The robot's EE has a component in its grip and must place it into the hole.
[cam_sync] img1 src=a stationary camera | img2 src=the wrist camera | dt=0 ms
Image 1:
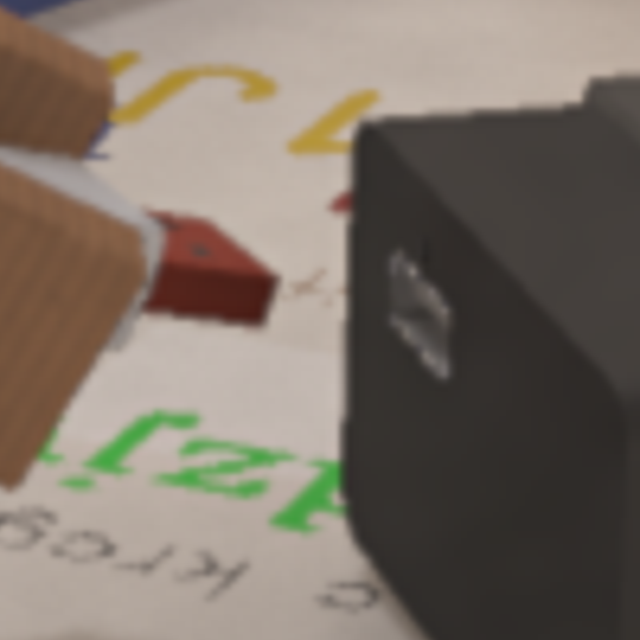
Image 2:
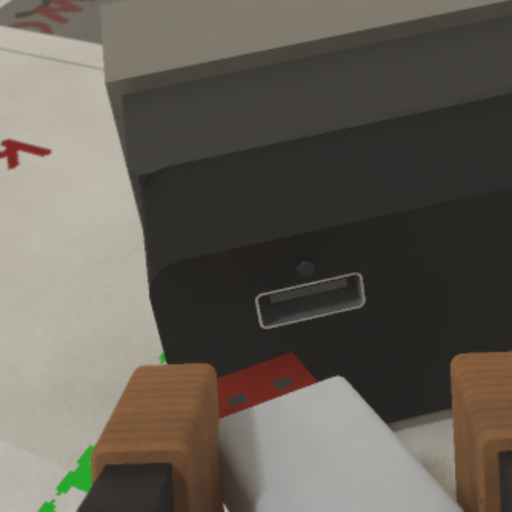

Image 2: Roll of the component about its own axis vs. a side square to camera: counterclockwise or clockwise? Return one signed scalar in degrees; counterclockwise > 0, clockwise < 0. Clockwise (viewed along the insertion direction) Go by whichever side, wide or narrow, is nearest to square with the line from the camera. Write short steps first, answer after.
Across its tip, its midline runs from [196, 404] to [296, 368]
Square to the camera, that would run from [203, 419] to [289, 352]
So it's rolled about 21° clockwise
So: -21

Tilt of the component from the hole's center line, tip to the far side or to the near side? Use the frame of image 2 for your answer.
far side

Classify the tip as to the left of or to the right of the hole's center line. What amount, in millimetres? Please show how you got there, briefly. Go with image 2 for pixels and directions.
Tip at [247, 385], hole at [310, 300]
Gap along the axis ≈ 11.6 mm
Pushed straight in, it lands at [233, 313]
Its miss has a component of 78.6 px left
Scale that way ≈ 8.24 px/mm
Offset = 78.6 / 8.24 = 9.5 mm
So: left, 9.5 mm

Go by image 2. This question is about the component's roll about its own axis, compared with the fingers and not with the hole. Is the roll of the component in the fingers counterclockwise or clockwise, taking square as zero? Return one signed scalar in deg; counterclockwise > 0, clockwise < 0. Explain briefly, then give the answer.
Across its tip, its midline runs from [196, 404] to [296, 368]
Square in the fingers, that would run from [195, 398] to [296, 373]
So it's rolled about 7° counterclockwise
So: 7
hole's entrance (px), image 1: [421, 315]
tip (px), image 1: [237, 273]
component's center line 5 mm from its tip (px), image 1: [182, 266]
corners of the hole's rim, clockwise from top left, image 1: [396, 254], [448, 312], [446, 378], [394, 317]
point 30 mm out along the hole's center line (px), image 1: [30, 348]
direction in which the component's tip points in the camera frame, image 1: [0.74, 0.11, 0.66]
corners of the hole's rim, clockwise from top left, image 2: [257, 296], [359, 273], [363, 304], [263, 327]
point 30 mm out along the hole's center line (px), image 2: [370, 510]
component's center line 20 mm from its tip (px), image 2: [314, 481]
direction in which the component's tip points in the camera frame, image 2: [-0.36, -0.16, 0.92]
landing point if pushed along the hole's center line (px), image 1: [382, 262]
